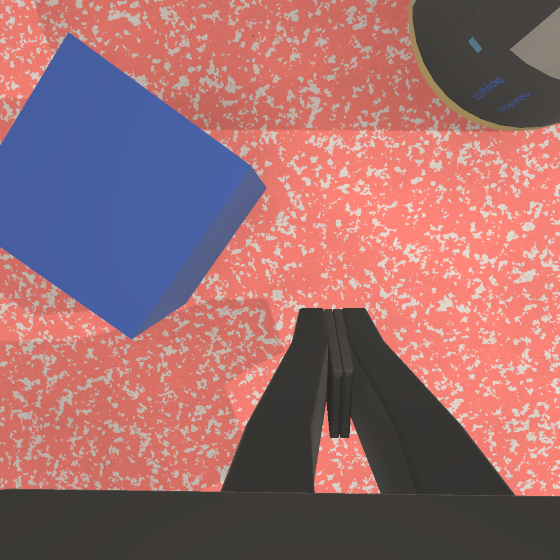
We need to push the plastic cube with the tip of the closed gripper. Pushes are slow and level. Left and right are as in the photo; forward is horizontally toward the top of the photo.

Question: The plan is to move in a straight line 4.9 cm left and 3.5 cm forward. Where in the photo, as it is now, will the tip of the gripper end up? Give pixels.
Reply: (160, 215)

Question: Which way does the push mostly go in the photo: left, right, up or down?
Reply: left

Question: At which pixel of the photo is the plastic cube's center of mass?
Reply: (140, 199)

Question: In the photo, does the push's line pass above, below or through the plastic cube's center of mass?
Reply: Through it

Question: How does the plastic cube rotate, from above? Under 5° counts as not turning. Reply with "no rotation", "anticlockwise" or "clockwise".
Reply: no rotation
